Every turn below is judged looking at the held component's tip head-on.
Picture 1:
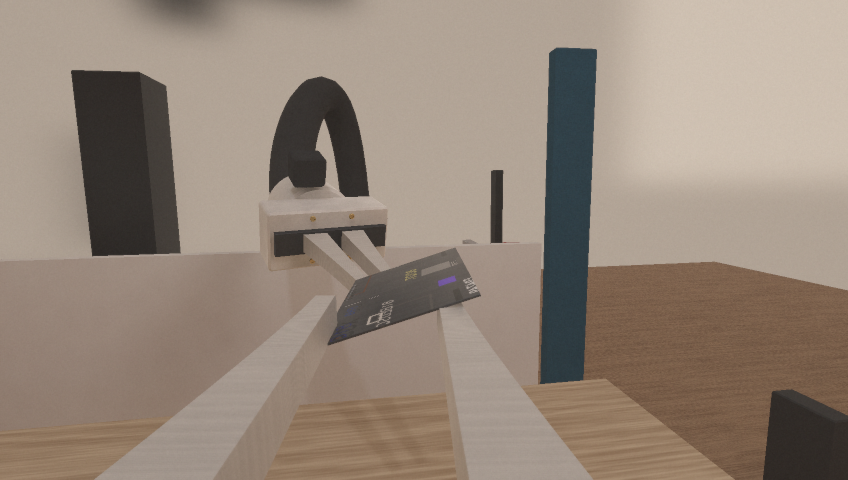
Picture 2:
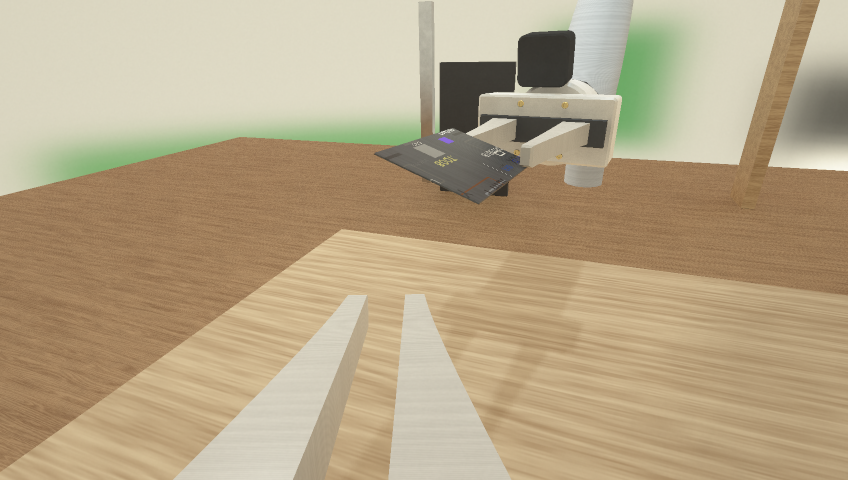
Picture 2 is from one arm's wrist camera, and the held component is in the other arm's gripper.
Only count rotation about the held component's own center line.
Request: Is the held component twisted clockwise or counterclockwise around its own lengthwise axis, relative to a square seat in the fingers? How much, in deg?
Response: clockwise, 17.7°
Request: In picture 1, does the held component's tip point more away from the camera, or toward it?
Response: away
